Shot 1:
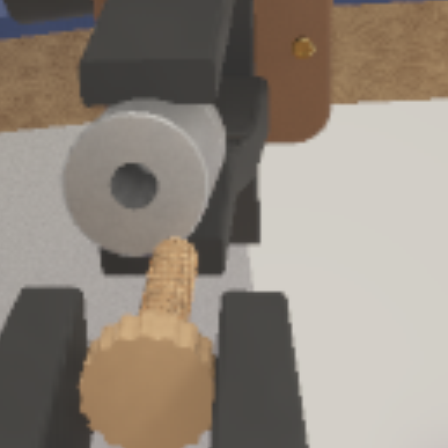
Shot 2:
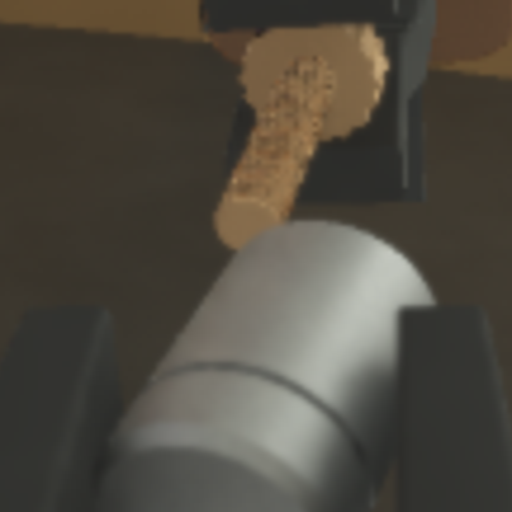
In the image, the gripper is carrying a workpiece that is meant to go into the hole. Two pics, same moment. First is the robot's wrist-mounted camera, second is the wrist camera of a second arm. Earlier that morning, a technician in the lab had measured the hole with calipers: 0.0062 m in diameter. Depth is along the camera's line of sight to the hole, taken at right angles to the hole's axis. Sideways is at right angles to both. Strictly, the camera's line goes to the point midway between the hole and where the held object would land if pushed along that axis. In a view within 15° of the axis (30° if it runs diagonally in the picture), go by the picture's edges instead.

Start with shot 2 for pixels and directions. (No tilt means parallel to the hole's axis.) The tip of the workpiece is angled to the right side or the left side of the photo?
It is angled to the right side.
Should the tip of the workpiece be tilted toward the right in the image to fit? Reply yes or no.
no
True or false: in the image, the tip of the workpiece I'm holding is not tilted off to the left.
True
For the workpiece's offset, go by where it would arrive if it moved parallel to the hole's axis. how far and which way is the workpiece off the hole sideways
10.2 mm left
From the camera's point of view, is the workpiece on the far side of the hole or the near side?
The near side
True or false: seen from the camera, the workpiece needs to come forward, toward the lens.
False
